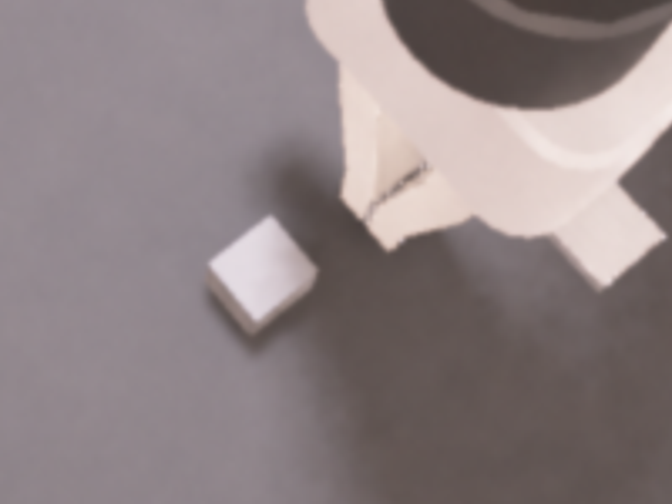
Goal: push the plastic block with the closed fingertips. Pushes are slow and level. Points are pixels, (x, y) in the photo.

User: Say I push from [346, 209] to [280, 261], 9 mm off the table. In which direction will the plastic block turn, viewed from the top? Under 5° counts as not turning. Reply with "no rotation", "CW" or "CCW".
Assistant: no rotation
